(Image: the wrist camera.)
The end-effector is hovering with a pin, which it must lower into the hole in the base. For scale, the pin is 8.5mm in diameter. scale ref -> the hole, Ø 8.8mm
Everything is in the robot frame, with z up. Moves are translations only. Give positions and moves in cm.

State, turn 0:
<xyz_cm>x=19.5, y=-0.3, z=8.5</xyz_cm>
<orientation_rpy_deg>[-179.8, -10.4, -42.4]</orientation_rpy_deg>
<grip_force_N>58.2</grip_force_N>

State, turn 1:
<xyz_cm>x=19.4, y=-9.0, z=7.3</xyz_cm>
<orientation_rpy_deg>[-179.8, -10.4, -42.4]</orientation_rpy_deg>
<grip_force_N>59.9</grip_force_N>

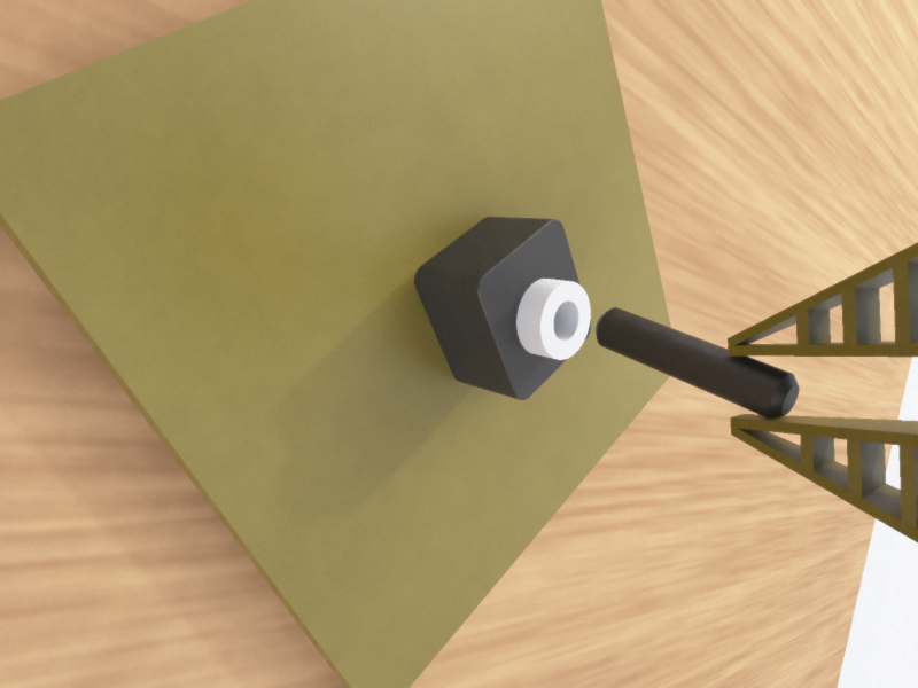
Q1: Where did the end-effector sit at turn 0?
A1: x=19.5, y=-0.3, z=8.5
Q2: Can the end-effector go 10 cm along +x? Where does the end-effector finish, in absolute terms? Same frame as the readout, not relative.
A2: x=29.4, y=-9.0, z=7.3
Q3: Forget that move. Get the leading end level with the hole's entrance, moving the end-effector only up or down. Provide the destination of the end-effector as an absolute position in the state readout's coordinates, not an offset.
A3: x=19.4, y=-9.0, z=6.4
